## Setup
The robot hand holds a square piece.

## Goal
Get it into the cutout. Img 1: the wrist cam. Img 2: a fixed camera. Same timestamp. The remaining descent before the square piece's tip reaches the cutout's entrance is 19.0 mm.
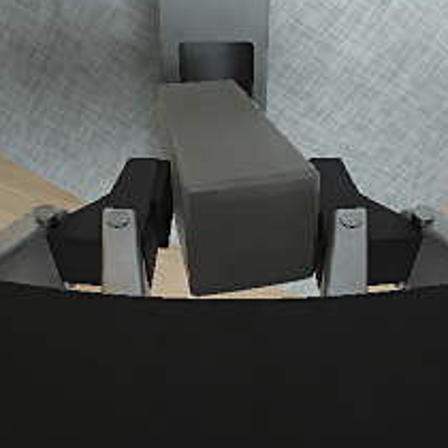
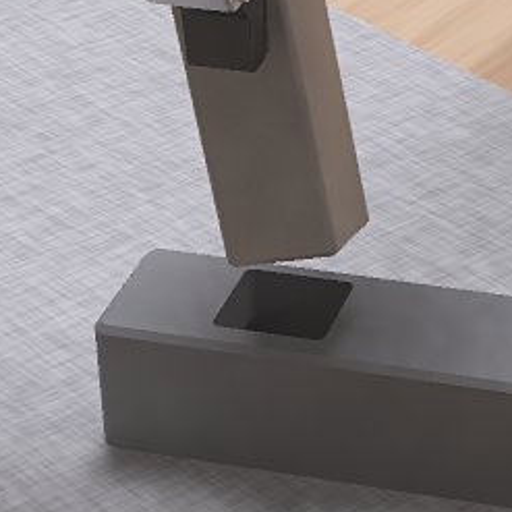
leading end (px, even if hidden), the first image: (197, 118)
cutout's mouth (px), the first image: (216, 75)
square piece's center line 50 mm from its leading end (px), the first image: (227, 182)
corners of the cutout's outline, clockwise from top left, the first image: (178, 41), (254, 41), (252, 107), (181, 107)
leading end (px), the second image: (300, 246)
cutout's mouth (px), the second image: (284, 303)
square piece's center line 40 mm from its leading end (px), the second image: (263, 69)
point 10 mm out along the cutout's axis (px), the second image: (282, 265)
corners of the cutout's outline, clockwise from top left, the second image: (246, 267), (355, 282), (323, 341), (210, 325)
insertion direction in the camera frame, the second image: [-0.01, 0.82, 0.58]
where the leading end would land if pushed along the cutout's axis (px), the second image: (302, 319)
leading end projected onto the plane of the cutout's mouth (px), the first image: (201, 90)
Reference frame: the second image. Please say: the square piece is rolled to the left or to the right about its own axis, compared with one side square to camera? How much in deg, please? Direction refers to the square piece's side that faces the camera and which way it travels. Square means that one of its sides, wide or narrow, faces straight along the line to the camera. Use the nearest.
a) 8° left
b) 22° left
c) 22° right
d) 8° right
b
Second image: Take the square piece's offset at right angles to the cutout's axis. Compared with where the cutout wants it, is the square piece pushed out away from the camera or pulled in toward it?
Pulled in
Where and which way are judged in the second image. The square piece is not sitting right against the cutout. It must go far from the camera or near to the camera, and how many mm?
Far from the camera, by 7 mm.
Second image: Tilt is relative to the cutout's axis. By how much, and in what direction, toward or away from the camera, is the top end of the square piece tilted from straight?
16° away from the camera
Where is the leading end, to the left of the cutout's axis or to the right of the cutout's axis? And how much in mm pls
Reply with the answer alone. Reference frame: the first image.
left, 5 mm
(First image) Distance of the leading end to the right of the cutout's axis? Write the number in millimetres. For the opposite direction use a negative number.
-5
